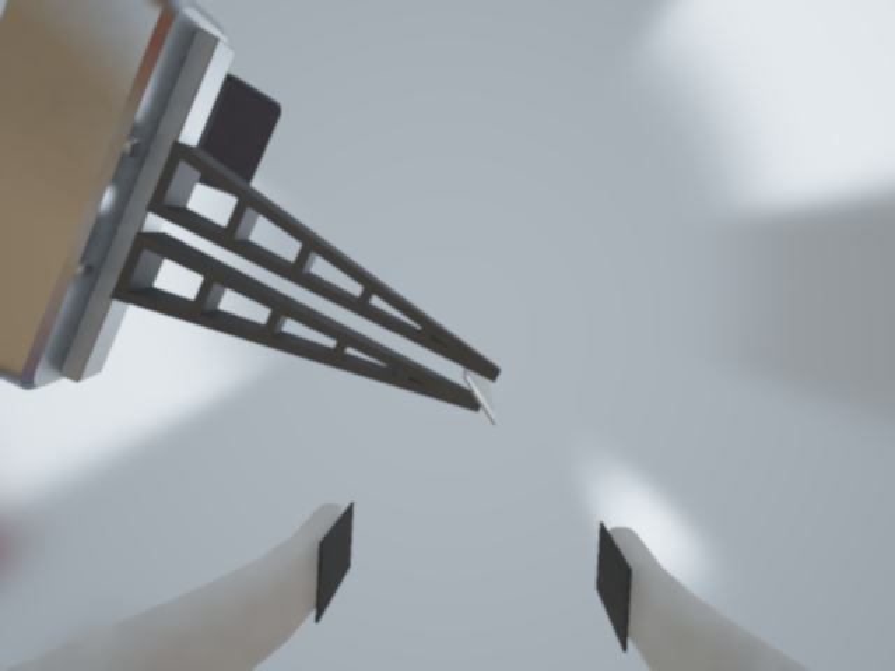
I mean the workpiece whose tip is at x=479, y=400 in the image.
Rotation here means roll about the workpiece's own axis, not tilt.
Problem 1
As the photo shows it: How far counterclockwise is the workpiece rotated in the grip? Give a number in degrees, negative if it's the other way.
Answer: -30
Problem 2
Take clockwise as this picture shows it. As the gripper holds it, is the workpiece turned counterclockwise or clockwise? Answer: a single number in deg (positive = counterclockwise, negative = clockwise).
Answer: -30
